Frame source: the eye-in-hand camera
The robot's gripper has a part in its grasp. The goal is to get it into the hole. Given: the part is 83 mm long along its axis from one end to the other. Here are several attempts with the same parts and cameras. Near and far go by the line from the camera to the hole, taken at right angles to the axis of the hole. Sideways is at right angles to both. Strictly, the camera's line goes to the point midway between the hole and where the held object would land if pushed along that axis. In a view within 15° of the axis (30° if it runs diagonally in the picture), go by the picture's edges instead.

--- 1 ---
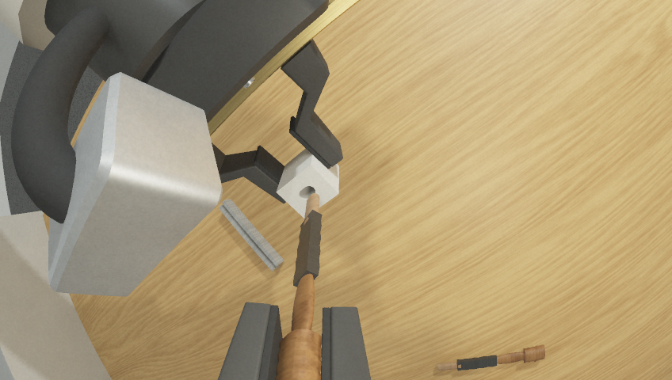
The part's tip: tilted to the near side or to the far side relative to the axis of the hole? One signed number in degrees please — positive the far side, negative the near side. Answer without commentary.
1
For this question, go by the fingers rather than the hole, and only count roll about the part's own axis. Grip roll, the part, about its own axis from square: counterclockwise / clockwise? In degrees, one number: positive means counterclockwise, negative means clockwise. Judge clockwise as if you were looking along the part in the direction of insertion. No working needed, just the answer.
-31
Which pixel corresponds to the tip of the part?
x=313, y=199
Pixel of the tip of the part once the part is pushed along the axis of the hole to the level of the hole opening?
x=313, y=198
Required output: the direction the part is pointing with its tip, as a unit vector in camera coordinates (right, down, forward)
[0.00, -0.50, 0.87]
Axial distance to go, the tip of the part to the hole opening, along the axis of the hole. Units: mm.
0 mm

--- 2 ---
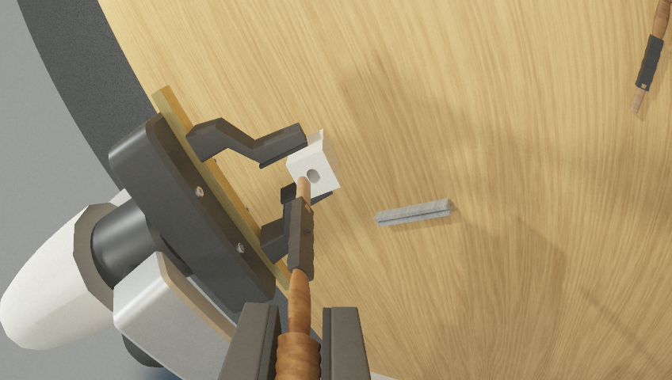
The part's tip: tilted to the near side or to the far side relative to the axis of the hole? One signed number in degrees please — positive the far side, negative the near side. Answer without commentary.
-5
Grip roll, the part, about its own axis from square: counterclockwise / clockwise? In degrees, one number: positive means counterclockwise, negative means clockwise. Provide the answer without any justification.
30
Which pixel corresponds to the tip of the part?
x=304, y=182
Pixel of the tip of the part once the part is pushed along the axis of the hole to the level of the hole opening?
x=305, y=170
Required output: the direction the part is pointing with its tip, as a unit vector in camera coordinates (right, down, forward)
[-0.05, -0.60, 0.80]
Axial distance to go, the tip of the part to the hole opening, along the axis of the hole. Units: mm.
10 mm

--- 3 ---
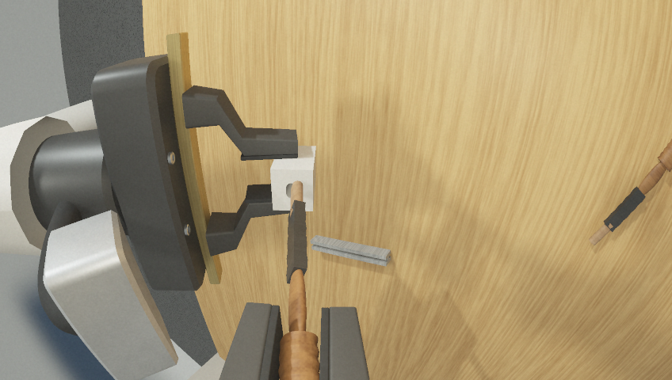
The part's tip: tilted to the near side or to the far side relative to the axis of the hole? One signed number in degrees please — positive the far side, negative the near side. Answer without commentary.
-4
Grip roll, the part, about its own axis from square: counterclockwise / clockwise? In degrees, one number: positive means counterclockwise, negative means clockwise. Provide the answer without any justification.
-18
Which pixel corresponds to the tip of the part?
x=296, y=186
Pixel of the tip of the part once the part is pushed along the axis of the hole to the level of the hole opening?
x=297, y=186
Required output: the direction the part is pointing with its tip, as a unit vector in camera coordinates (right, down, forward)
[-0.09, -0.57, 0.81]
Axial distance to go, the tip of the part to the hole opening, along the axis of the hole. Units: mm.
1 mm

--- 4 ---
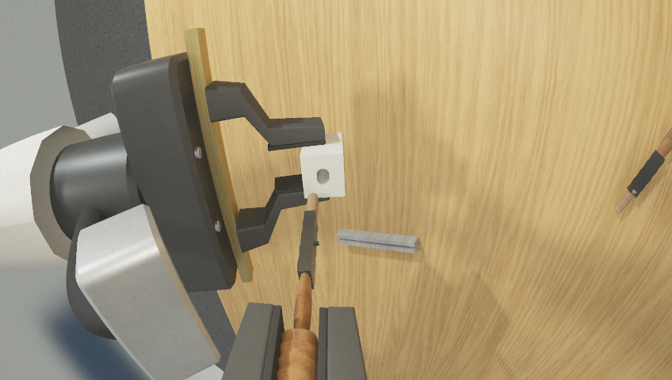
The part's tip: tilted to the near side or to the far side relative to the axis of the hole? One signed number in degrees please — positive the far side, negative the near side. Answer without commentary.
0
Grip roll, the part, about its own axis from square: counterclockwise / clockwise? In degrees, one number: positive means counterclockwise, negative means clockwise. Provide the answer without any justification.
7
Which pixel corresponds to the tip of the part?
x=313, y=199
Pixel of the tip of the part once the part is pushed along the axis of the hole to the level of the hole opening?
x=313, y=195
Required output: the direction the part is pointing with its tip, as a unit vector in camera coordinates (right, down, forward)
[0.00, -0.50, 0.87]
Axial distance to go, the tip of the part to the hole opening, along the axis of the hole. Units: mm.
3 mm

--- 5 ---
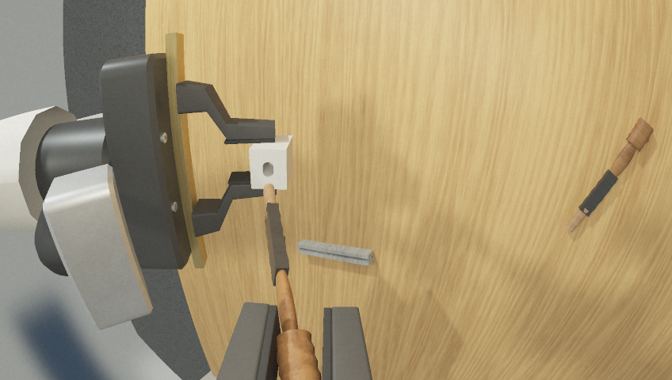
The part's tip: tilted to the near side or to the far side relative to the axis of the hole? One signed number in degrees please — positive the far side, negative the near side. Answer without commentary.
-3
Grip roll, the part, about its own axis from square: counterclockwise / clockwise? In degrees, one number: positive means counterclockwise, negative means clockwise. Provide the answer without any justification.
-11
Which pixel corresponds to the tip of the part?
x=268, y=189
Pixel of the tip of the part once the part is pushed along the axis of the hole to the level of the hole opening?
x=275, y=173
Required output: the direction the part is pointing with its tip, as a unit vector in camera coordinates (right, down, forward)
[-0.23, -0.55, 0.80]
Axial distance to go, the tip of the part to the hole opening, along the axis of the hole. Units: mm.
18 mm

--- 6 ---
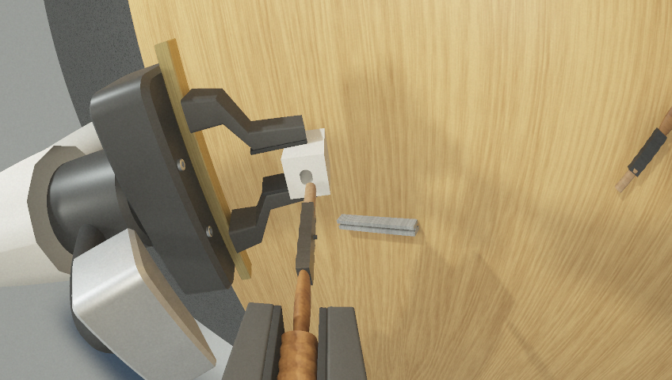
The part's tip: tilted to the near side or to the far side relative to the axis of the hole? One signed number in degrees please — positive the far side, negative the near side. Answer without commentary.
0
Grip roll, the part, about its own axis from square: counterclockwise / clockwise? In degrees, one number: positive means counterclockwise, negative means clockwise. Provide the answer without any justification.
7
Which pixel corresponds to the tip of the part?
x=310, y=188
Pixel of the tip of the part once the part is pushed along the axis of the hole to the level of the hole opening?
x=311, y=185
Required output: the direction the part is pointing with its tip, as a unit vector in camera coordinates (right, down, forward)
[-0.01, -0.56, 0.83]
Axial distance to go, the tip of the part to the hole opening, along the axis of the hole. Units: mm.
2 mm

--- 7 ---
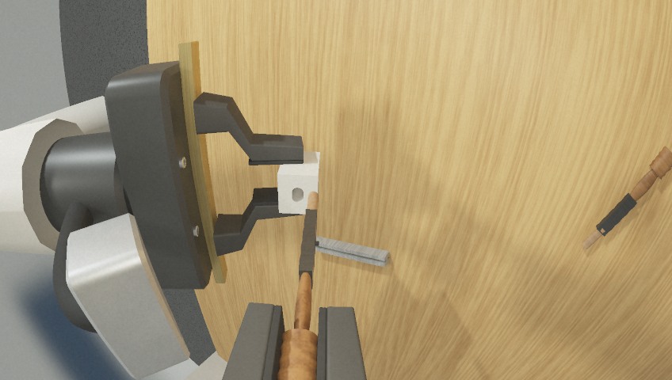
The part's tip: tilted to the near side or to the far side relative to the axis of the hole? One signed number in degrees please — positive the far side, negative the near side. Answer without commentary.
-1
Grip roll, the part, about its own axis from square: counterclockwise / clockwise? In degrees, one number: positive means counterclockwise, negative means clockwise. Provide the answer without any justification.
0
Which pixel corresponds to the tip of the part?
x=313, y=197
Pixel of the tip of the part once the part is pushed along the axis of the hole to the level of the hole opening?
x=314, y=191
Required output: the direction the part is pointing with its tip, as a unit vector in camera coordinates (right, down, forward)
[0.00, -0.51, 0.86]
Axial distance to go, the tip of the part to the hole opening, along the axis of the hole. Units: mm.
5 mm
